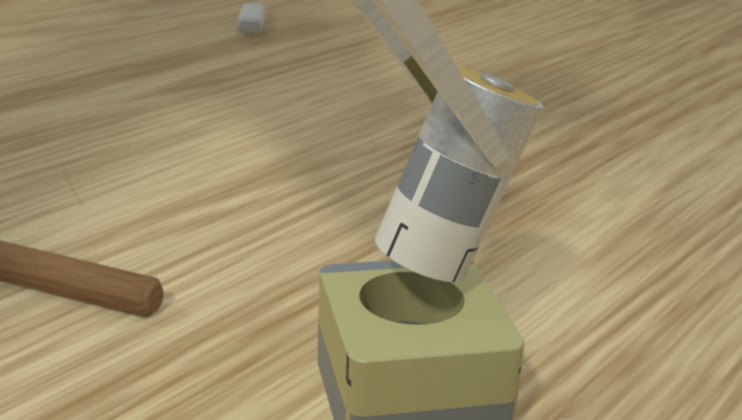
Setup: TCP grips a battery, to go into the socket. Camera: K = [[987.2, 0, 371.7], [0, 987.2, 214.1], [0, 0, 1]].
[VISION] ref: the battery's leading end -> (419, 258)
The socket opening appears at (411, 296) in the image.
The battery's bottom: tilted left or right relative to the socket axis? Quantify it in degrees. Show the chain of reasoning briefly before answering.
Bottom at (419, 258)
50 mm back along its center line: (496, 85)
If it were straight, that would be at (432, 77)
The difference has a component of 65.4 px right
At about 4.04 px/mm, that's 65.4 / 4.04 = 16.2 mm
Its back end leans asin(16.2 / 50) = 19° that way, so its bottom points left
=> Left, 19 degrees
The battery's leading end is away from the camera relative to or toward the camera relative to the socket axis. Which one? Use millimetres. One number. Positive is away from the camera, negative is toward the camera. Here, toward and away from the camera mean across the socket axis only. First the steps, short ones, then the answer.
Bottom at (419, 258), socket at (411, 296)
Gap along the axis ≈ 9.7 mm
Pushed straight in, it lands at (417, 290)
Its miss has a component of 7.2 px away from the camera
Scale that way ≈ 1.84 px/mm
Offset = 7.2 / 1.84 = 3.9 mm
=> 3.9
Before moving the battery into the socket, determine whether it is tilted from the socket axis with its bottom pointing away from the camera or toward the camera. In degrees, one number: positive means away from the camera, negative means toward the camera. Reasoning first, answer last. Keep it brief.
If it were straight, the battery would be seen about 63° from end-on
It's seen about 72° from end-on
Its back end leans 72 - 63 = 9° away from the camera, so its bottom points toward the camera
=> -9
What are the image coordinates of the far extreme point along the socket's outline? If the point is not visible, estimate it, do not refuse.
(413, 272)
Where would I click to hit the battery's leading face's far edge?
(418, 242)
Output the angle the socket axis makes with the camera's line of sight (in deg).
60 degrees
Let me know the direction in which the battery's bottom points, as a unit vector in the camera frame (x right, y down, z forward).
[-0.37, 0.88, 0.29]
